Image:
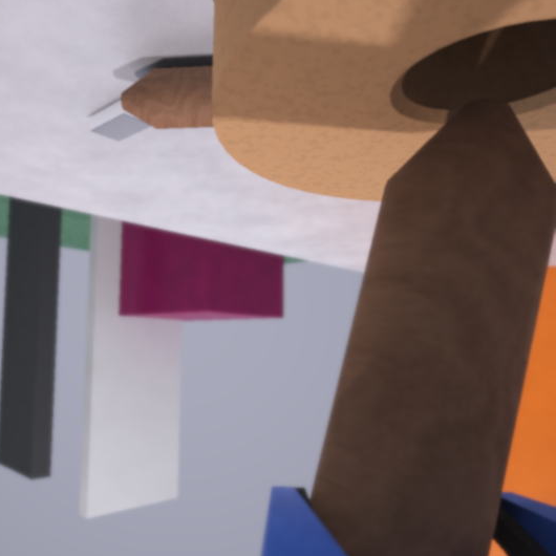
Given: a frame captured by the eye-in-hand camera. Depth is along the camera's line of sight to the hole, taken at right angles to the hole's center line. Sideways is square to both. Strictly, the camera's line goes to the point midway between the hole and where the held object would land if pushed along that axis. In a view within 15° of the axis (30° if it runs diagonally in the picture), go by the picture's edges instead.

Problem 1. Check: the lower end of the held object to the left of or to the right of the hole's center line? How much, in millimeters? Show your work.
Leading end at x=485, y=111, hole at x=496, y=81
Gap along the axis ≈ 1.0 mm
Pushed straight in, it lands at x=485, y=105
Its miss has a component of 11.9 px to the left
Scale that way ≈ 7.72 px/mm
Offset = 11.9 / 7.72 = 1.5 mm
Answer: 1.5 mm left
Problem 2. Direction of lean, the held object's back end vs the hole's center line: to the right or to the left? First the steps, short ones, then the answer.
Leading end at x=485, y=111
50 mm back along its center line: x=418, y=413
If it were straight, that would be at x=491, y=424
The difference has a component of 70.3 px to the left
At about 7.42 px/mm, that's 70.3 / 7.42 = 9.5 mm
Its back end leans asin(9.5 / 50) = 11° that way, so its leading end points to the right
Answer: left
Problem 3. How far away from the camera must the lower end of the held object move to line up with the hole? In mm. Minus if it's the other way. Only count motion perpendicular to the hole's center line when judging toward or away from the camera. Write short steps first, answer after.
Leading end at x=485, y=111, hole at x=496, y=81
Gap along the axis ≈ 1.0 mm
Pushed straight in, it lands at x=485, y=105
Its miss has a component of 21.4 px further from the camera
Scale that way ≈ 2.78 px/mm
Offset = 21.4 / 2.78 = 7.7 mm
Answer: -7.7
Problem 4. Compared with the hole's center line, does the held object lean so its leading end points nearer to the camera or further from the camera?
further
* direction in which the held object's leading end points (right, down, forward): [0.26, -0.96, 0.10]
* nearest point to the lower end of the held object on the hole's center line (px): x=496, y=87
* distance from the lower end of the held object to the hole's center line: 7.9 mm
